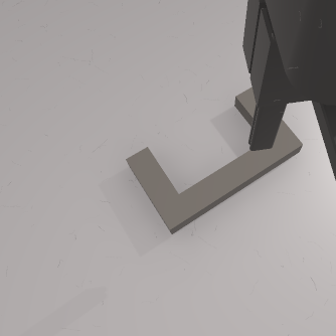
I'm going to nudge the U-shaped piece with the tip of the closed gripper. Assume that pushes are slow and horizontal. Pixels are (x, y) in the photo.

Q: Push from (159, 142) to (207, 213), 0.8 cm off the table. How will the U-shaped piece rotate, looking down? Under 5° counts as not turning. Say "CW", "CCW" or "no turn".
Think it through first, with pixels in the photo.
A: In the photo, it goes mostly down.
The center of mass is at (221, 164).
The push's line passes left of the center of mass.
Pushing down, left of the center of mass, turns it counterclockwise.
Answer: CCW
